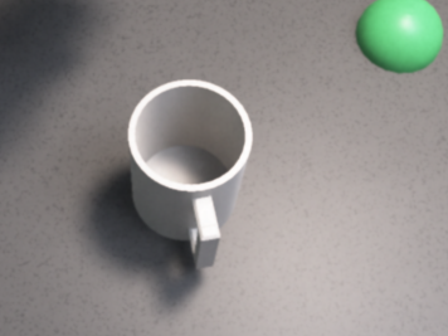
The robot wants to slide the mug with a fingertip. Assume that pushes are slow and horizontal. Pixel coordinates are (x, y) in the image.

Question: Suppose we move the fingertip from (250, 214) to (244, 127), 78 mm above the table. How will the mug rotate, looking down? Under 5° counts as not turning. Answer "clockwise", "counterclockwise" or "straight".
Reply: counterclockwise
